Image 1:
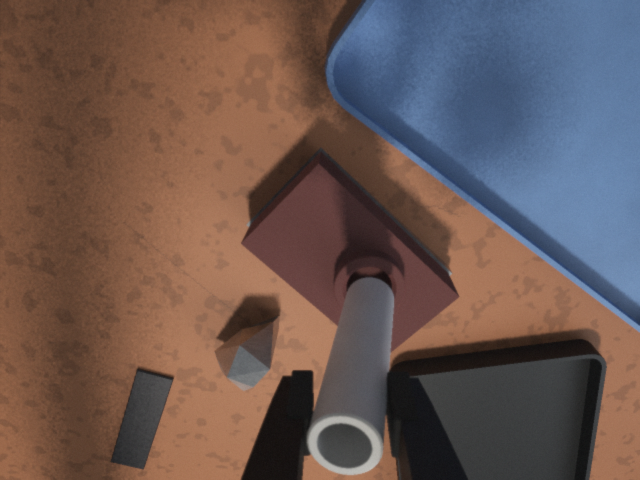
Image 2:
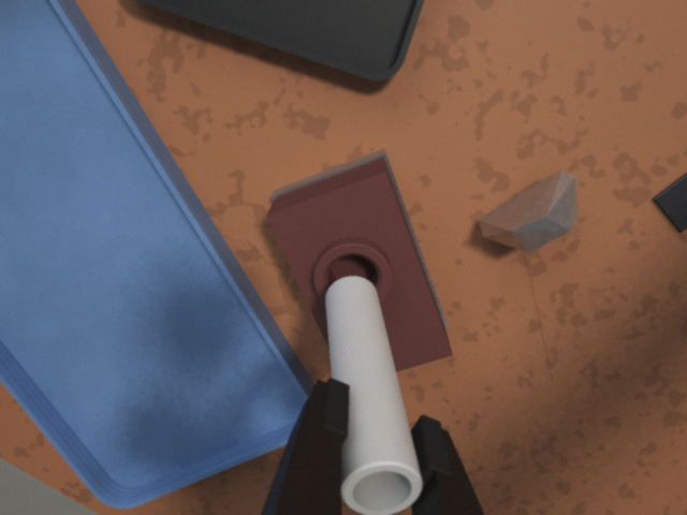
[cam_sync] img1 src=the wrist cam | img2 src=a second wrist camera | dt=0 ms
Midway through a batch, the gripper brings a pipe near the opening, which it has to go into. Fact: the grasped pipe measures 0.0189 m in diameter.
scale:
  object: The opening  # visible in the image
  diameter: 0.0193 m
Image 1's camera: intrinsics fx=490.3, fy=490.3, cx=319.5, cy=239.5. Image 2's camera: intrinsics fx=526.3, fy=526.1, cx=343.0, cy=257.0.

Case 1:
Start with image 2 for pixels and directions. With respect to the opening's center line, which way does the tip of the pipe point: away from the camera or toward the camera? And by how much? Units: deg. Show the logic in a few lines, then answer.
If it were straight, the pipe would be seen about 29° from end-on
It's seen about 34° from end-on
Its tail end leans 34 - 29 = 5° away from the camera, so its tip points toward the camera
So: Toward, 5°
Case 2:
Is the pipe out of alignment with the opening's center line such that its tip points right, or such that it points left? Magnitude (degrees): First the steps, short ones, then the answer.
Tip at [351, 298]
50 mm back along its center line: [367, 397]
If it were straight, that would be at [347, 385]
The difference has a component of 20.0 px right
At about 3.61 px/mm, that's 20.0 / 3.61 = 5.5 mm
Its tail end leans asin(5.5 / 50) = 6° that way, so its tip points left
So: Left, 6°
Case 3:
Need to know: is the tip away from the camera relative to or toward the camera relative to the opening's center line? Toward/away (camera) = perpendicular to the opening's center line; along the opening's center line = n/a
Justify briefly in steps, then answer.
Image 2: tip at [351, 298], opening at [352, 280]
Image 1: tip at [370, 299], opening at [369, 289]
Let g be the gap along the axis, d the offset away from image 2's camera, and s the offset to the right in image 2
s ≈ -0.2 mm
In image 2 it looks 6.5 mm out along the axis: 0.45 g + 0.89 d = 6.5
In image 1 it looks 3.9 mm out along the axis: 0.47 g - 0.85 d + 0.23 s = 3.9
Solving: g = 11.3 mm, d = 1.6 mm
So: Away
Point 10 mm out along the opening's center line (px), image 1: [370, 301]
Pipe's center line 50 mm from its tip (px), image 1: [356, 373]
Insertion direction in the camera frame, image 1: [0.04, -0.37, 0.93]
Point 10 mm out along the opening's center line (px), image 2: [352, 292]
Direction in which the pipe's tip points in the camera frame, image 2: [-0.08, -0.49, 0.87]
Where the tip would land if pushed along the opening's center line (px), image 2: [352, 284]
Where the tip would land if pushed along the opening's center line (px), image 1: [368, 286]
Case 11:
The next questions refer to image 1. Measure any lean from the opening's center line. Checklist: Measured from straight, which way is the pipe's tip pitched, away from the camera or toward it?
The tip is pitched 3° away from the camera.
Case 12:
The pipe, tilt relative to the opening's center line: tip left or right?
Right
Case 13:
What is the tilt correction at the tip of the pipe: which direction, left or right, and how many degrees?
Left, 7°
